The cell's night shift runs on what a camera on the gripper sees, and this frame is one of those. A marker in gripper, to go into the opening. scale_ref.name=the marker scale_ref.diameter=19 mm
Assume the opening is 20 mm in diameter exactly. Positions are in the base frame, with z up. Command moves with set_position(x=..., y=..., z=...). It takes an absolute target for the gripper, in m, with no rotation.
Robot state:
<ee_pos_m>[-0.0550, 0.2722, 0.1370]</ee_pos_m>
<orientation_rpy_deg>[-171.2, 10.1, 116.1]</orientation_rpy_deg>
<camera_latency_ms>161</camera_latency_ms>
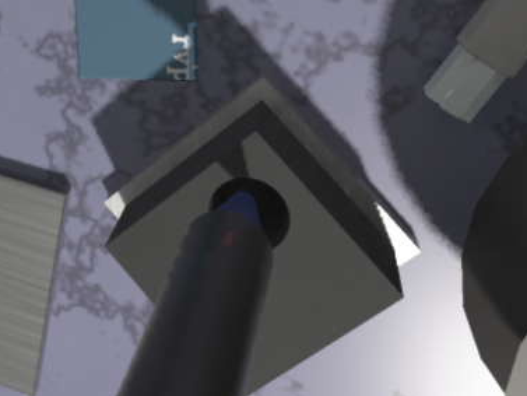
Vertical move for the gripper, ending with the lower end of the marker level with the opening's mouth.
set_position(x=-0.0550, y=0.2722, z=0.1368)
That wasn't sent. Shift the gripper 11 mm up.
set_position(x=-0.0550, y=0.2722, z=0.1480)
